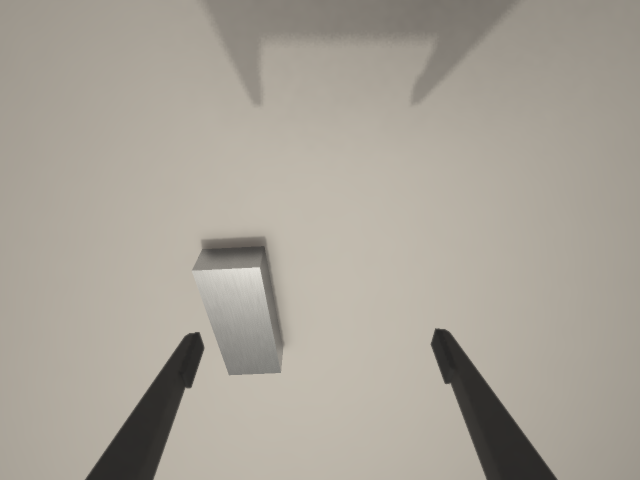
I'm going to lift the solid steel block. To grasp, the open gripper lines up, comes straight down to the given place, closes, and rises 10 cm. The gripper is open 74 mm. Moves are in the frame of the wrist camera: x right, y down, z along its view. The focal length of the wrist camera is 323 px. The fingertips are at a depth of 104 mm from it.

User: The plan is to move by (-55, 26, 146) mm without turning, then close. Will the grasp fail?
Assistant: No

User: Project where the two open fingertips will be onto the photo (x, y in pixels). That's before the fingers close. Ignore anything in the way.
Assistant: (199, 314) and (295, 313)

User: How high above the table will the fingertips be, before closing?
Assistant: 12 mm

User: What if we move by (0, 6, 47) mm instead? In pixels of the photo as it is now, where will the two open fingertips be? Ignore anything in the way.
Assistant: (239, 320) and (397, 318)

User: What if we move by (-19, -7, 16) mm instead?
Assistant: (167, 306) and (367, 303)

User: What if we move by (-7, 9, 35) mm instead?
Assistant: (215, 335) and (386, 332)

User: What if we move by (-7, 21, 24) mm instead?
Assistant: (207, 374) and (394, 370)
